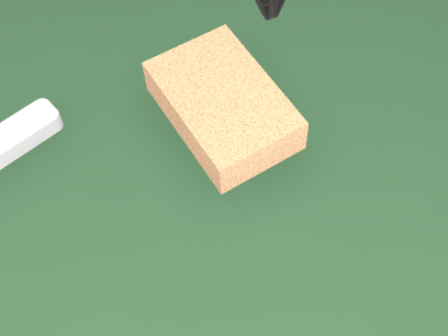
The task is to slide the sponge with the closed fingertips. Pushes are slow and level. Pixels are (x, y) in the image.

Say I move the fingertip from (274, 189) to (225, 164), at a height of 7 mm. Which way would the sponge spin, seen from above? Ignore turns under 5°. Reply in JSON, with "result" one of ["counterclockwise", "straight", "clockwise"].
{"result": "clockwise"}
